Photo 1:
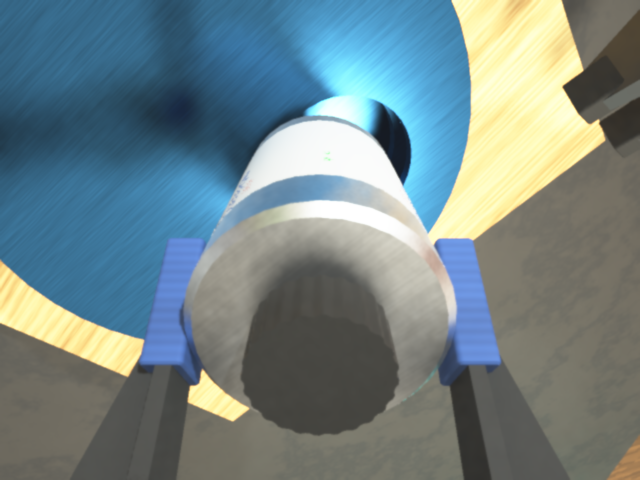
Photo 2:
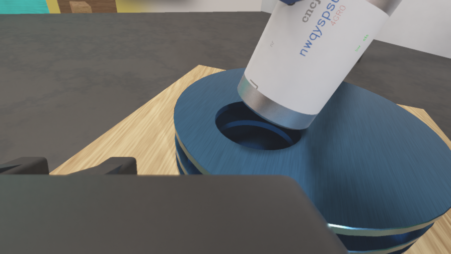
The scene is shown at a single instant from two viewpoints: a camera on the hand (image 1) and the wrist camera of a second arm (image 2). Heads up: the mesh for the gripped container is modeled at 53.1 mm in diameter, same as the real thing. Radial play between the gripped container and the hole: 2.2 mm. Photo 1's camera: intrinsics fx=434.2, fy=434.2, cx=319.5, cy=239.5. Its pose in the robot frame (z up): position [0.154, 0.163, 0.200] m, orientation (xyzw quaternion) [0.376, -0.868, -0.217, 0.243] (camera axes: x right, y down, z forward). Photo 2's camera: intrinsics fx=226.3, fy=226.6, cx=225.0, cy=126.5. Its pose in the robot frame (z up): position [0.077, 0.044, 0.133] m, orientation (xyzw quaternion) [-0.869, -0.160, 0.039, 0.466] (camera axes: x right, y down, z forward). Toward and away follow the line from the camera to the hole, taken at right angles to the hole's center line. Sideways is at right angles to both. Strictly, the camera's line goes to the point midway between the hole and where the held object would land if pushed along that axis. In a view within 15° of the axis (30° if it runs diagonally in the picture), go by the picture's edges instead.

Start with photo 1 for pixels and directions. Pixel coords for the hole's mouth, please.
(343, 170)

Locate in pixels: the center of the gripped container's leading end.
(320, 187)

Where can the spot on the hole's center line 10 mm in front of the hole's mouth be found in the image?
(351, 181)

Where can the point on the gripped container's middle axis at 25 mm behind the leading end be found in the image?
(320, 212)

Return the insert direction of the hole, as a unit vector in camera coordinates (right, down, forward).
[-0.26, -0.56, 0.79]

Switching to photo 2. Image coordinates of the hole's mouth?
(258, 121)

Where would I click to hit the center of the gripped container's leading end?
(272, 105)

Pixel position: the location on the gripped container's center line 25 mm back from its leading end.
(292, 72)

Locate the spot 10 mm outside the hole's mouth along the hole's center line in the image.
(260, 108)

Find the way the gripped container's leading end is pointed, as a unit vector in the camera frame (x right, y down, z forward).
[-0.38, 0.77, 0.52]

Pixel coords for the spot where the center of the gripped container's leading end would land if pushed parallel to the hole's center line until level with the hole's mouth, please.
(269, 116)

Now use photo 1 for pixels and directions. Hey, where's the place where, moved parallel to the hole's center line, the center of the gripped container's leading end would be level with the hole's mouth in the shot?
(314, 176)

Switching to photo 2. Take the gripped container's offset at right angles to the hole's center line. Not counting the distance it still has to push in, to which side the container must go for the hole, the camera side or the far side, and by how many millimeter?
To the camera side, 9.5 mm.

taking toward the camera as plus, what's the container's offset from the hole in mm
-9.5 mm

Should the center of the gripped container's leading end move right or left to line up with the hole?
Left

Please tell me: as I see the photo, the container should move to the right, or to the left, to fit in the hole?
To the left

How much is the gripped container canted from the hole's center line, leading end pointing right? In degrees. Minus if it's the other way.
-17

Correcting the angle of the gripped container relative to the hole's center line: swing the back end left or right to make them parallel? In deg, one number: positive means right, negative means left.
-17

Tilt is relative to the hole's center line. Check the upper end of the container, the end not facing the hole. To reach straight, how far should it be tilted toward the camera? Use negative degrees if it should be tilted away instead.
5°
